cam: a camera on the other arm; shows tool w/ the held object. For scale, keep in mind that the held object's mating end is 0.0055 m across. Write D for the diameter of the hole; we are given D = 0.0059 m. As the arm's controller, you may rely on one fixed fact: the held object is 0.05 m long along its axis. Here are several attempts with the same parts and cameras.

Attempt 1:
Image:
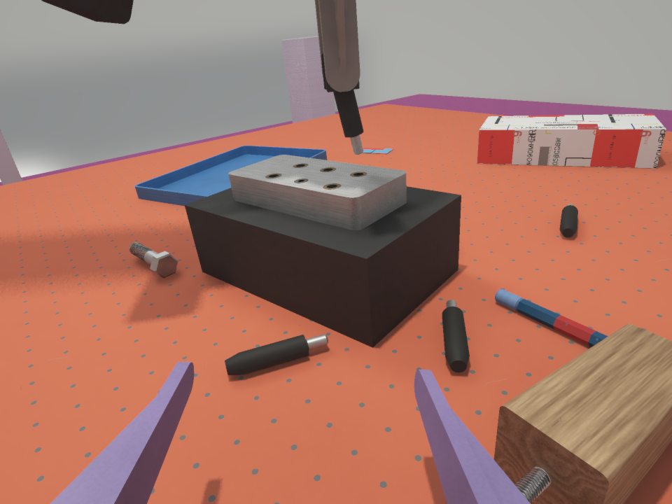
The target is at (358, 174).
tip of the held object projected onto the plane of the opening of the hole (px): (360, 172)
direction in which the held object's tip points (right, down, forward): [0.26, 0.85, 0.46]
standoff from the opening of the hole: 11.1 mm

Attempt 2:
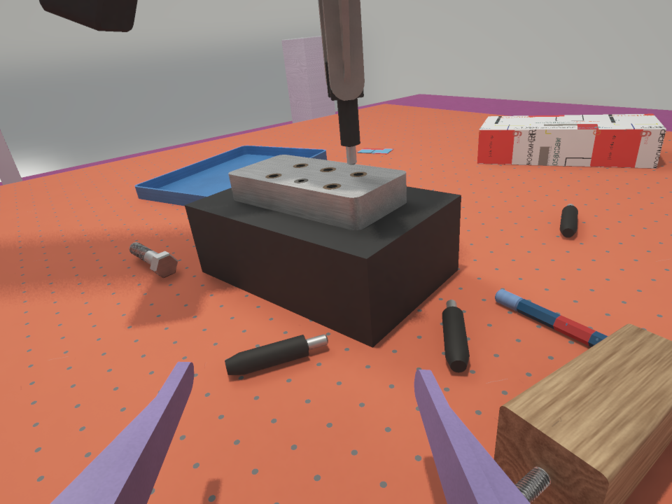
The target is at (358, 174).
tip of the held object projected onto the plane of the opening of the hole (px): (353, 175)
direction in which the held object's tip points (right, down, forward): [0.09, 0.88, 0.46]
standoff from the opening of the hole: 6.6 mm

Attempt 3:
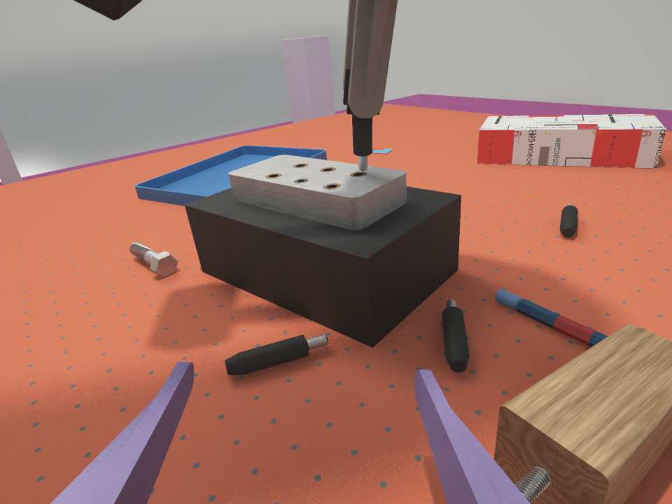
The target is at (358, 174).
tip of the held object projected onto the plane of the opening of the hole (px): (363, 172)
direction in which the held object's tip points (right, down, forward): [0.06, 0.74, 0.67]
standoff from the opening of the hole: 1.9 mm

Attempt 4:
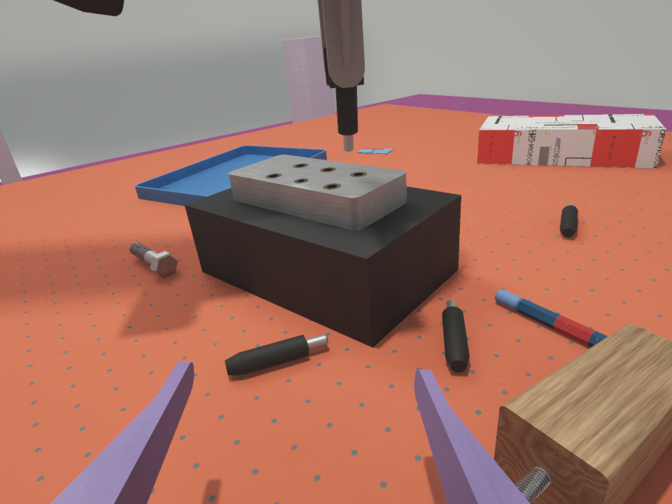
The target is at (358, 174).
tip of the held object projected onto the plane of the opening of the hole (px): (350, 175)
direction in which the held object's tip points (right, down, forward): [0.06, 0.77, 0.64]
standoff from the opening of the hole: 14.1 mm

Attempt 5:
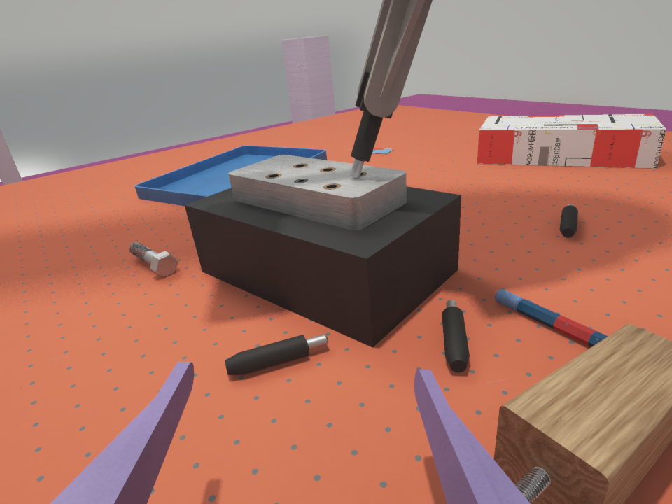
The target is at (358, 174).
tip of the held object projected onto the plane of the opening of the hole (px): (354, 178)
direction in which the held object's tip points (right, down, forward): [-0.27, 0.87, 0.41]
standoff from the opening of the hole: 0.8 mm

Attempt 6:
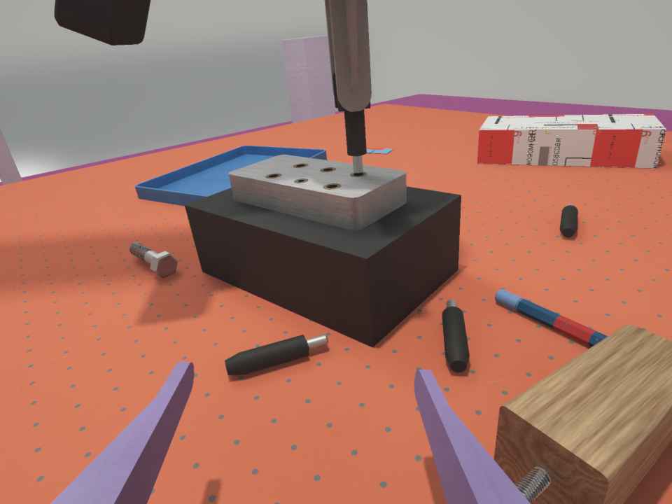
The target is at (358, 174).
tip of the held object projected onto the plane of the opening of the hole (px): (358, 174)
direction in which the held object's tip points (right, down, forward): [0.09, 0.88, 0.46]
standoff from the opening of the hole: 0.8 mm
